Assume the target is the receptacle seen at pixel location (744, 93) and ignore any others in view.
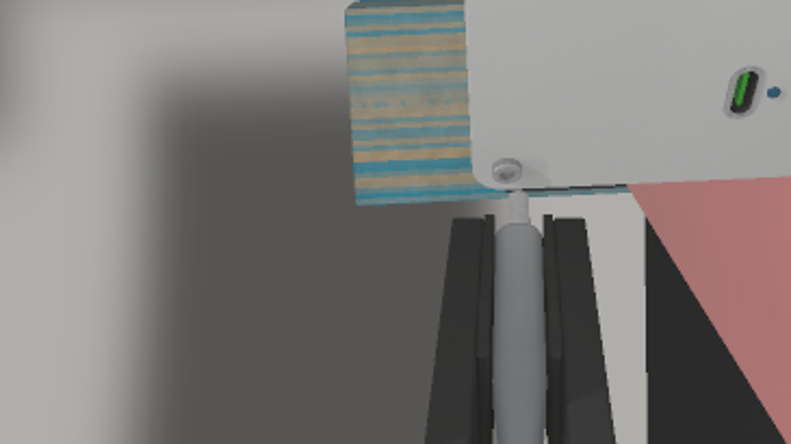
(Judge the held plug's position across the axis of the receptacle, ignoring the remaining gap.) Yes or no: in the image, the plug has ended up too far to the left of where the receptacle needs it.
Yes
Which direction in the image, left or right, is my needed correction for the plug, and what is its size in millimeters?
Right, 32.9 mm
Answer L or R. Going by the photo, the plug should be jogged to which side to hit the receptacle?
R
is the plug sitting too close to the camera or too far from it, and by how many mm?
too close to the camera, 14.5 mm
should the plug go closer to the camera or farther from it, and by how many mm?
farther from the camera, 14.5 mm
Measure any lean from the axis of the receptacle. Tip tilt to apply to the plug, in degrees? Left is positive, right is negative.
+3°
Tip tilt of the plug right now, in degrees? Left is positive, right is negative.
-3°
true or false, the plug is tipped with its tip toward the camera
false
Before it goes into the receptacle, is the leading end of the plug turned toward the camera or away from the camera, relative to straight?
away
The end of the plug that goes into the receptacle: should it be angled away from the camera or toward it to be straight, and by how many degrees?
Toward the camera, 5°
